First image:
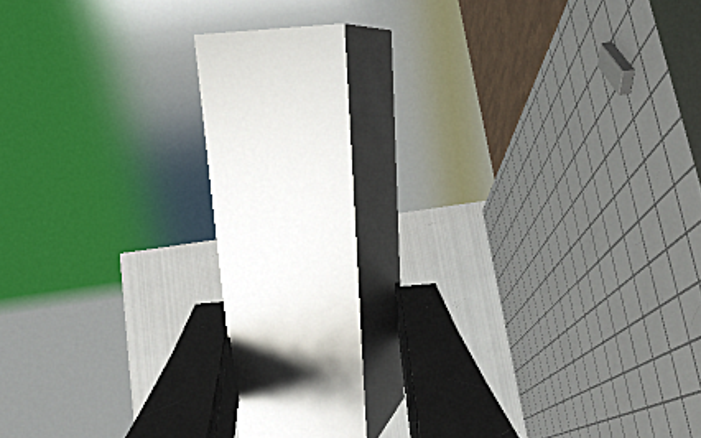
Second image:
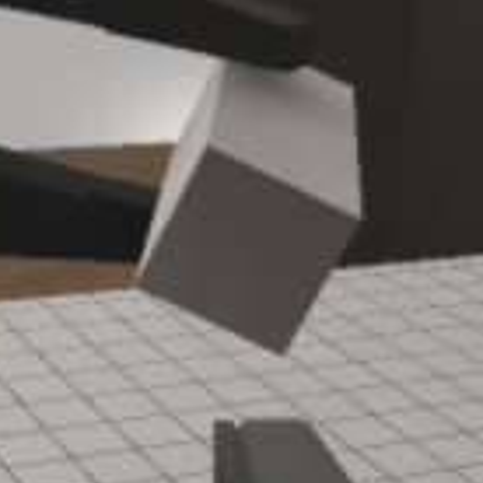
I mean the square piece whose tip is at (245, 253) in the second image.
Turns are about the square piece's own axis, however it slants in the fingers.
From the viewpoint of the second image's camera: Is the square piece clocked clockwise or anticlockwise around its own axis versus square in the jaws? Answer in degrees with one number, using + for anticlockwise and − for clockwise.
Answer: -19
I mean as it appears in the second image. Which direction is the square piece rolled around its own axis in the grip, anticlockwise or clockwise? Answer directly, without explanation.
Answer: clockwise
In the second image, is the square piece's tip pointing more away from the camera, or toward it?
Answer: toward
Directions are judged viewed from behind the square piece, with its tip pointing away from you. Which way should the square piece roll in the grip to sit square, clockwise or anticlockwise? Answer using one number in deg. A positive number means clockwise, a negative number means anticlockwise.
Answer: 19
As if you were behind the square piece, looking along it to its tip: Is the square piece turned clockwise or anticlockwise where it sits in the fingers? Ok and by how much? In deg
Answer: anticlockwise, 19°
